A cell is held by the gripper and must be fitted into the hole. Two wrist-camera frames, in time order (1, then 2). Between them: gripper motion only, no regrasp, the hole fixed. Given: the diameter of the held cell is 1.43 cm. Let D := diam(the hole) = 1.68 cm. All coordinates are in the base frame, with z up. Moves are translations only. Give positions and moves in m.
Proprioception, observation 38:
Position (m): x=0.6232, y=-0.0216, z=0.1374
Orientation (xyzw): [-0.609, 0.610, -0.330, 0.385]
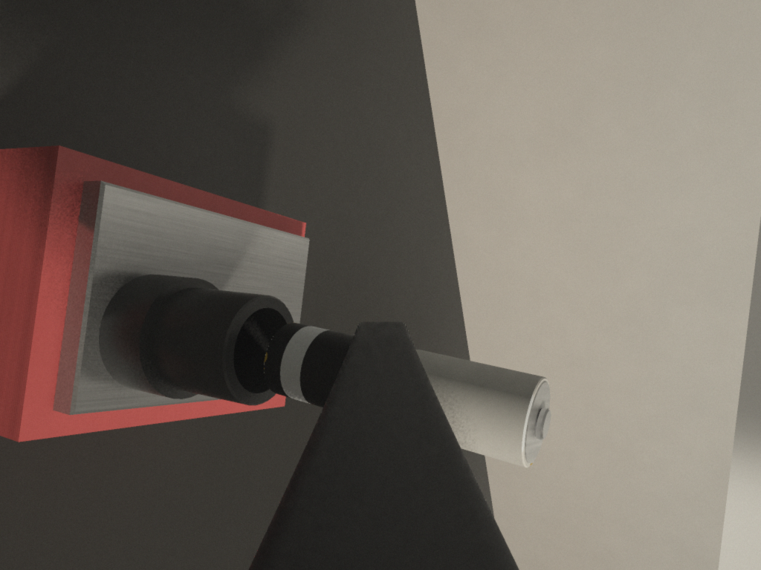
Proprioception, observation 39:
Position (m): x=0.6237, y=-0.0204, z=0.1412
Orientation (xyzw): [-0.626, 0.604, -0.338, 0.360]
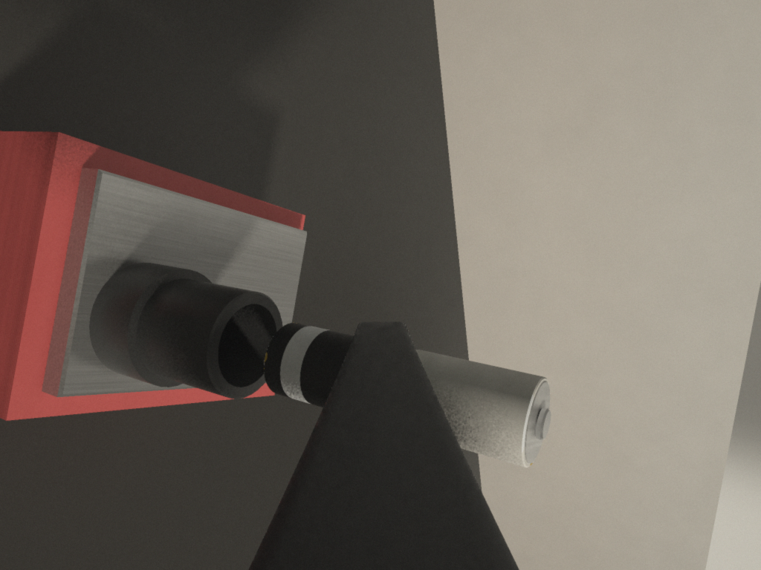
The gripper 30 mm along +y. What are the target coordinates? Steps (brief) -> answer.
Now at x=0.6237, y=-0.0204, z=0.1412
Move by x=0.0000, y=0.0300, z=0.0000
x: 0.6237 + 0.0000 = 0.6237
y: -0.0204 + 0.0300 = 0.0096
z: 0.1412 + 0.0000 = 0.1412
=> x=0.6237, y=0.0096, z=0.1412
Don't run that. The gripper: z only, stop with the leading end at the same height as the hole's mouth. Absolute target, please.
x=0.6237, y=-0.0204, z=0.1339
